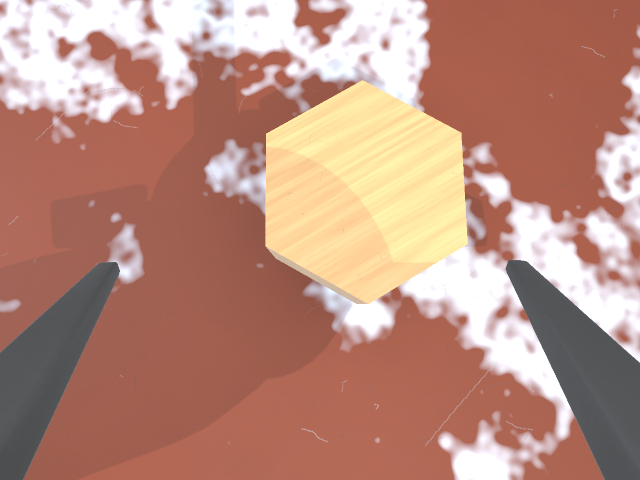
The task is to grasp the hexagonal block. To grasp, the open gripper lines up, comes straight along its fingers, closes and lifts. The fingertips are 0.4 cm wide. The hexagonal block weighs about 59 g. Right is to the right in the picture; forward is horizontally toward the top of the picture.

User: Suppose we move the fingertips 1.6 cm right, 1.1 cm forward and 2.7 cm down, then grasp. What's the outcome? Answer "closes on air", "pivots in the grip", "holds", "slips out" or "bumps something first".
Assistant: holds

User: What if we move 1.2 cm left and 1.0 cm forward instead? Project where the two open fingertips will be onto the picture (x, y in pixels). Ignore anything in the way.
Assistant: (77, 229) and (461, 227)

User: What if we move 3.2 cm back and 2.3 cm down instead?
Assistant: (144, 377) and (481, 374)

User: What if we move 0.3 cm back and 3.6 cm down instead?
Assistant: (162, 283) and (463, 281)

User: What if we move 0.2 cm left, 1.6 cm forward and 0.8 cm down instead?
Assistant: (126, 213) and (483, 212)

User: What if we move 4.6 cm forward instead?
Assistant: (129, 103) and (497, 103)

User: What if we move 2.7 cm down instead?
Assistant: (154, 273) and (471, 272)
